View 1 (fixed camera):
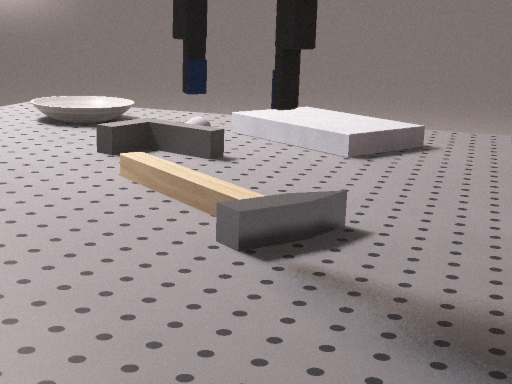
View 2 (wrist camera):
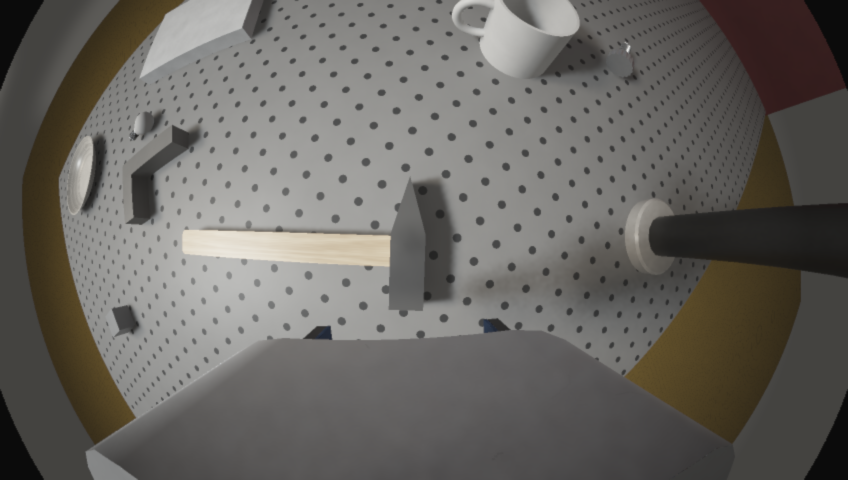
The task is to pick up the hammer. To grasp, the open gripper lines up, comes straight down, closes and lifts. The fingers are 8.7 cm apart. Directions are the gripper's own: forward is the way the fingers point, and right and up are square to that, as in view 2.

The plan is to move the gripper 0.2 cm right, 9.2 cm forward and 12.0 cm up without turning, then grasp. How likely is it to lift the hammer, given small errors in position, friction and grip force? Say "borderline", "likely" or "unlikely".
unlikely

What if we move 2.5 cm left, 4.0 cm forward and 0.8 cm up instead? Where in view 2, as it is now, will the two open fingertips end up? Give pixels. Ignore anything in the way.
[313, 308] and [434, 305]

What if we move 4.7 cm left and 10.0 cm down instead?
[294, 455] and [411, 463]
